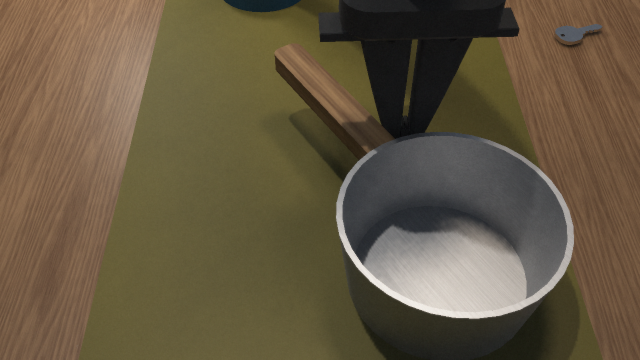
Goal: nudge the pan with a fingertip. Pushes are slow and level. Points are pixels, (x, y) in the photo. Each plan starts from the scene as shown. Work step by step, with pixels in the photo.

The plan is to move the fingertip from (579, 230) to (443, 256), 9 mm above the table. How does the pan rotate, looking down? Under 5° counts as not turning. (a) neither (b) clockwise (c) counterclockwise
Center of mass: (435, 244)
Looking along the push, its line passes 1 mm right of the center of mass.
That leaves almost no lever to turn it.
Answer: a

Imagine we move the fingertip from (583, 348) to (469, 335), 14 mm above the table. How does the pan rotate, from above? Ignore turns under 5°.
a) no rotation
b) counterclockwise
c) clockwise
Center of mass: (435, 244)
Looking along the push, its line passes 53 mm left of the center of mass.
Pushing on the left turns it clockwise.
Answer: c

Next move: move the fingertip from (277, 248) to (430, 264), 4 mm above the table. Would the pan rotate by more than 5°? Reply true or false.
Center of mass: (435, 244)
The line of the push goes through the center of mass.
That leaves almost no lever to turn it.
Answer: false
